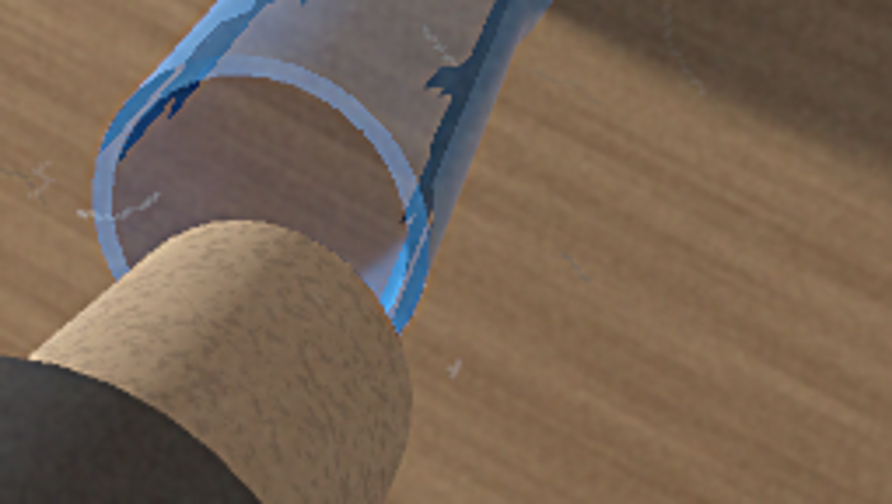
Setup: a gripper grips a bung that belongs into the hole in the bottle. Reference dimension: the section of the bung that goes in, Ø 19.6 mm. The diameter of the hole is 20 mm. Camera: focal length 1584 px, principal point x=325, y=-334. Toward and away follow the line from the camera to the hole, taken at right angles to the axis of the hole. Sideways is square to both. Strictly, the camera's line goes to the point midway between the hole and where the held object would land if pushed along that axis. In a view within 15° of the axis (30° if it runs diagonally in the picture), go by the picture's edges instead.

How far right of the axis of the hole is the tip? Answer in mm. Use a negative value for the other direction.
4.6

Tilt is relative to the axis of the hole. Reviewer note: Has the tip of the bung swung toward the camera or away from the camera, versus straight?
The tip has swung 6.5° away from the camera.

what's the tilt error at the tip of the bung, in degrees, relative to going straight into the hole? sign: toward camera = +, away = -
-6.5°

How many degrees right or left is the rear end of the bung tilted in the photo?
4.8° left.

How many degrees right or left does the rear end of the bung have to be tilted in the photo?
4.8° right.

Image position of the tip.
x=254, y=381

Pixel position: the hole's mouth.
x=256, y=222

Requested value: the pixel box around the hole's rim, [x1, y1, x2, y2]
[112, 75, 408, 365]

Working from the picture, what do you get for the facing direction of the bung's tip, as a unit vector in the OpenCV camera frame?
[0.28, -0.02, 0.96]

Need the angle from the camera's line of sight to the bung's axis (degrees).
31.5

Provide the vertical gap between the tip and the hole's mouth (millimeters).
12.9

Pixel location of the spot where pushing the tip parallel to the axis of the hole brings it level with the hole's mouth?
x=316, y=262
